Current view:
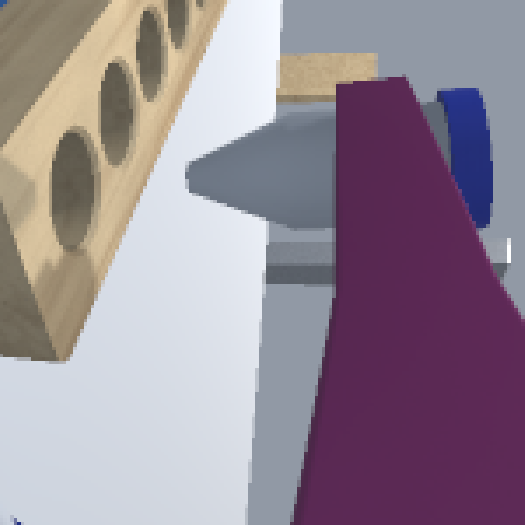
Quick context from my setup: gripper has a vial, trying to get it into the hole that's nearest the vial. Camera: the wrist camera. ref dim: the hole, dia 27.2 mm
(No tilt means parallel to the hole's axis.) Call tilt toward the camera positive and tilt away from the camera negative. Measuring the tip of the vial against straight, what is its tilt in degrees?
+4°

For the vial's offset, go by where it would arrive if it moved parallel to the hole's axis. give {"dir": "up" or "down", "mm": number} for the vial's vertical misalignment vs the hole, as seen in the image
{"dir": "up", "mm": 3.4}

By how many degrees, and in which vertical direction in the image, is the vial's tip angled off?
4° down

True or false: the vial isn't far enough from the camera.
False

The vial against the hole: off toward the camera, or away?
away
